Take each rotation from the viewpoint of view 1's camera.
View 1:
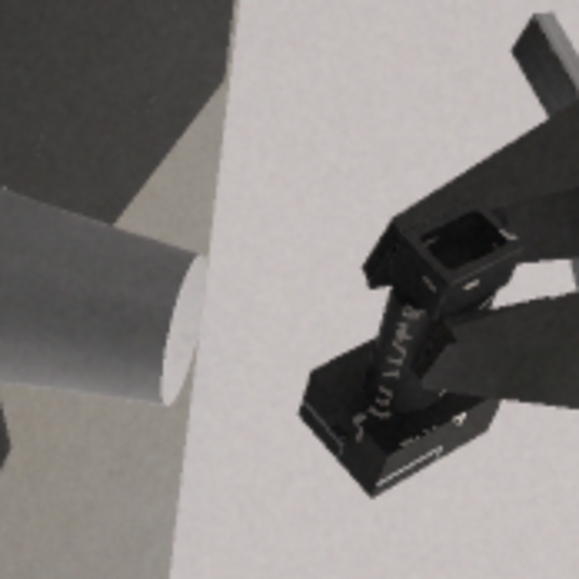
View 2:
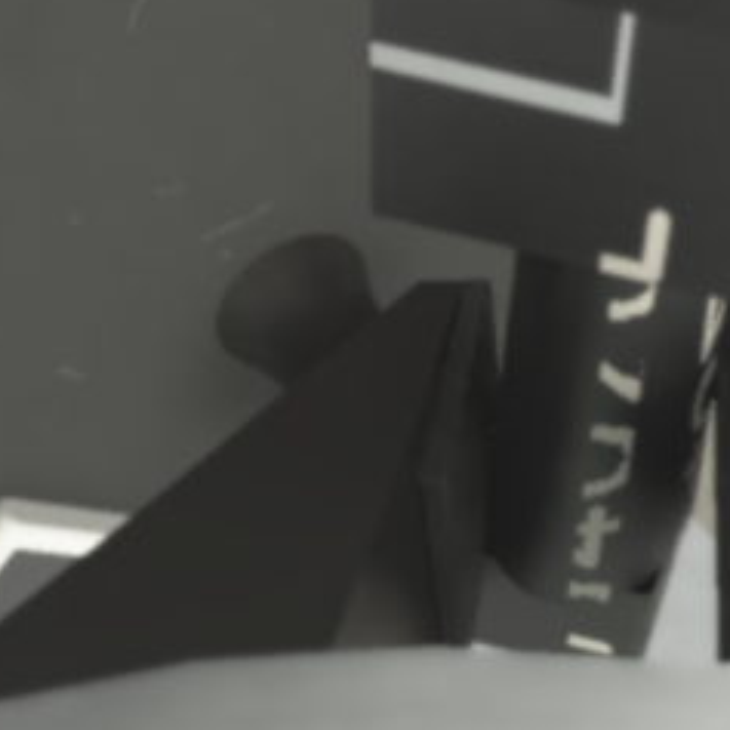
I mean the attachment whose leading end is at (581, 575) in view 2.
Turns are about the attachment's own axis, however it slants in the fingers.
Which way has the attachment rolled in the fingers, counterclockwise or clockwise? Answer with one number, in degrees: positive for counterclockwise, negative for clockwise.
12

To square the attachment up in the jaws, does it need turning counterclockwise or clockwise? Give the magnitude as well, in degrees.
clockwise, 12°
